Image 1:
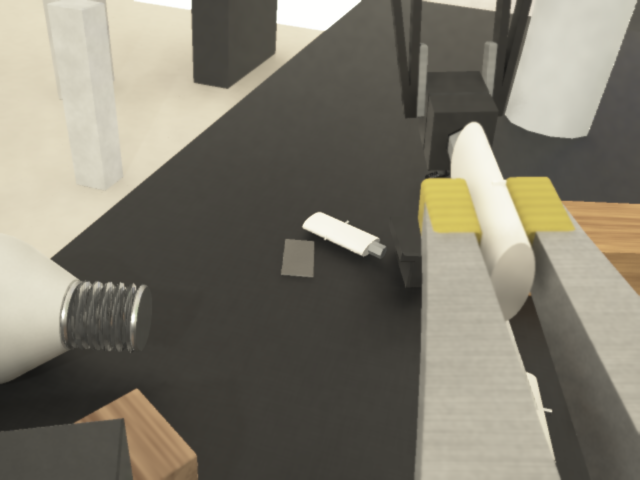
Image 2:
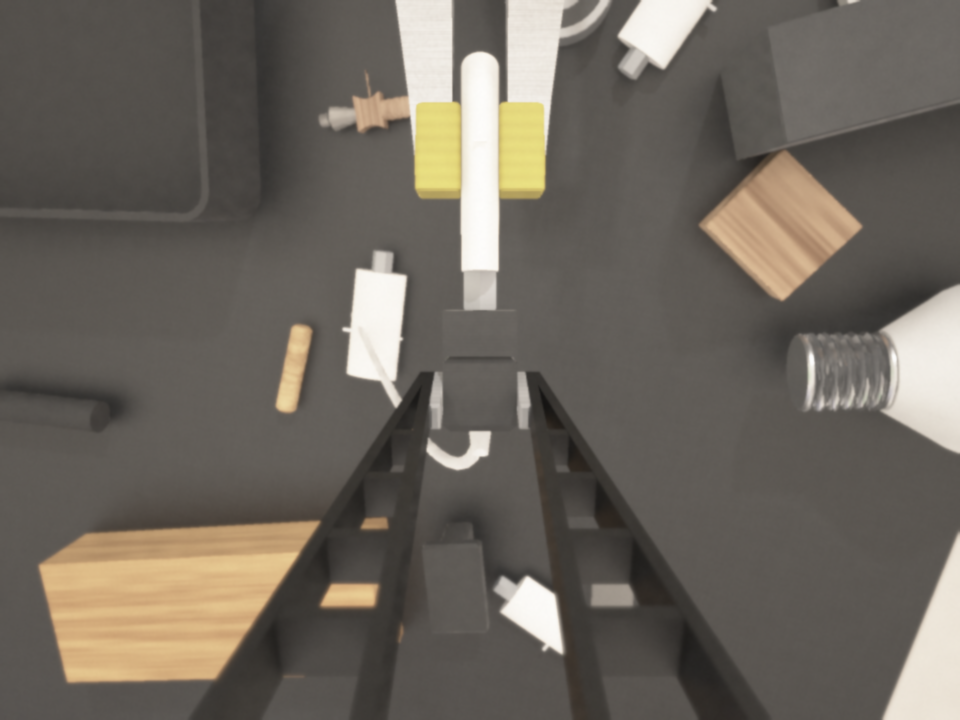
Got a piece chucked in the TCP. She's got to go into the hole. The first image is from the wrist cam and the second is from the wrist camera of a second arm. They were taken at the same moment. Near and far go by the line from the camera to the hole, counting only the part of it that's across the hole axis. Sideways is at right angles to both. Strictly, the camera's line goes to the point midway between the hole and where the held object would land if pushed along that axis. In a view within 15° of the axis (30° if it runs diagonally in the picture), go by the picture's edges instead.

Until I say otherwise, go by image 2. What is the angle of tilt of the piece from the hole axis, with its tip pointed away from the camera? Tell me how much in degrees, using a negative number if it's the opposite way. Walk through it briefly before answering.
Tip at (479, 309)
30 mm back along its center line: (479, 161)
If it were straight, that would be at (479, 161)
The difference has a component of 0.0 px towards the camera
At about 0.97 px/mm, that's 0.0 / 0.97 = 0.0 mm
Its rear end leans asin(0.0 / 30) = 0° that way
So: 0

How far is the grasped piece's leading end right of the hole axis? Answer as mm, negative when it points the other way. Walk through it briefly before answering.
Tip at (479, 309), hole at (479, 310)
Gap along the axis ≈ 0.1 mm
Pushed straight in, it lands at (479, 310)
Its miss has a component of 0.0 px left
Scale that way ≈ 4.86 px/mm
Offset = 0.0 / 4.86 = 0.0 mm
So: 0.0

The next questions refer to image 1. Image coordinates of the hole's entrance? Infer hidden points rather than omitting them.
(462, 142)

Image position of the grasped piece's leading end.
(462, 142)

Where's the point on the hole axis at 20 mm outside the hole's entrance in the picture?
(478, 190)

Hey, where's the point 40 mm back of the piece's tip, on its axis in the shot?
(499, 253)

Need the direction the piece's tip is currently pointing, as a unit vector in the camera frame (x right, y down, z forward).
[0.03, -0.64, 0.77]

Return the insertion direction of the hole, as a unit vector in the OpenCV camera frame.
[0.03, -0.64, 0.77]

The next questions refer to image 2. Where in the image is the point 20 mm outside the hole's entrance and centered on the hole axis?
(479, 212)

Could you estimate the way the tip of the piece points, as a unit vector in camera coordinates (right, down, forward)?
[0.00, 1.00, 0.08]

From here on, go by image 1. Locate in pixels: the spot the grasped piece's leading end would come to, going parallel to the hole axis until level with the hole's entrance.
(462, 142)
